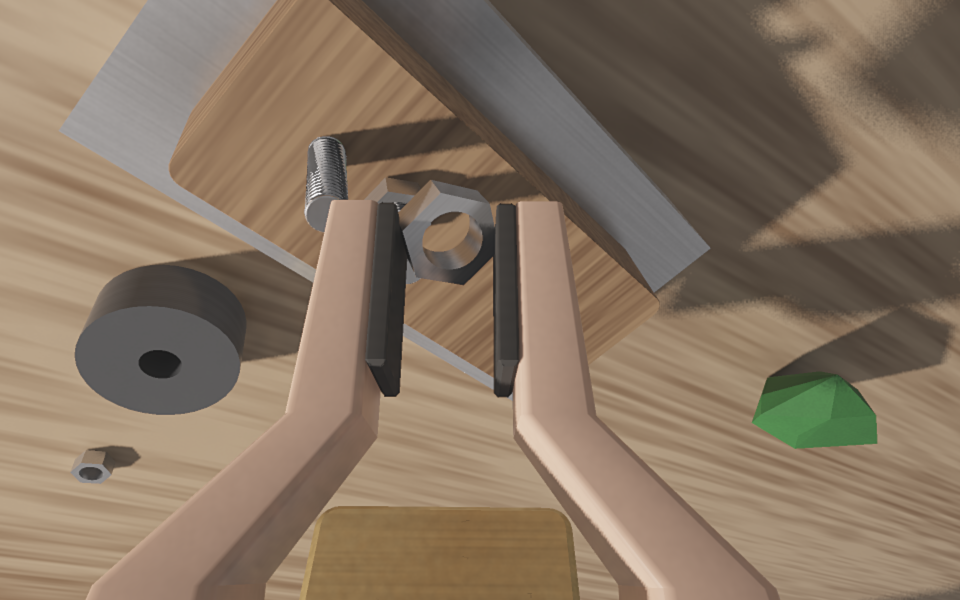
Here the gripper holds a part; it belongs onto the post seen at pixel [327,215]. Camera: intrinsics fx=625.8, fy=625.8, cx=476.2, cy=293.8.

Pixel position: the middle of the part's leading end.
(441, 224)

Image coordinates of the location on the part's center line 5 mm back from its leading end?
(452, 240)

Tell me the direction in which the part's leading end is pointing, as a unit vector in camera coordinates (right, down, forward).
[-0.28, -0.44, 0.86]

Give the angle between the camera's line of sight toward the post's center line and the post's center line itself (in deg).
31°

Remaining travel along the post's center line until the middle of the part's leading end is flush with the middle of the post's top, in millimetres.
15.0 mm

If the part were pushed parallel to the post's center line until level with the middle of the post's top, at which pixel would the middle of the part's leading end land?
(425, 164)

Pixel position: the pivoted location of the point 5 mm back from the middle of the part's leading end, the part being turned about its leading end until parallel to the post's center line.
(448, 249)

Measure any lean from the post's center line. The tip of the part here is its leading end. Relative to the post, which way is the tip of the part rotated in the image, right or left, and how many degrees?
Left, 6 degrees

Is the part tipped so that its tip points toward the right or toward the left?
Its tip points toward the left.

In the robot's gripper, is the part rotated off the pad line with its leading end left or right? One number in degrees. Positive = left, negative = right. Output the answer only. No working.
16

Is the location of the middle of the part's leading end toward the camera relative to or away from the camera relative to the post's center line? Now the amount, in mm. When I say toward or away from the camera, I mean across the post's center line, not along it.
Toward, 6.2 mm

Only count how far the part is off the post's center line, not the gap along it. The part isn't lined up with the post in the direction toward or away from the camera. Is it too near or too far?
Too near

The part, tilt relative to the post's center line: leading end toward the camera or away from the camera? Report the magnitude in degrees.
Away, 11°

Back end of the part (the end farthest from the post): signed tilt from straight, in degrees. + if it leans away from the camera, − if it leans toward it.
-11°
